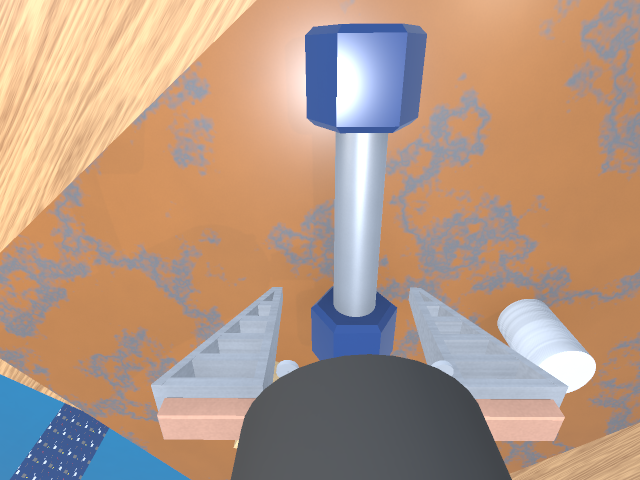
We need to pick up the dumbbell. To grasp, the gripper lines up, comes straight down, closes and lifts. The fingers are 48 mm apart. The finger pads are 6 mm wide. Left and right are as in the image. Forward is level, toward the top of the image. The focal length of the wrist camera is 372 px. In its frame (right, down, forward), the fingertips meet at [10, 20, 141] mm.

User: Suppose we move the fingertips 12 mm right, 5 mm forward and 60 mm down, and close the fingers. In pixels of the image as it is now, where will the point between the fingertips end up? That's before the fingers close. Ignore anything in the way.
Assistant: [362, 218]

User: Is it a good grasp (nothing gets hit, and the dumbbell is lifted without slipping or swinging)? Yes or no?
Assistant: Yes
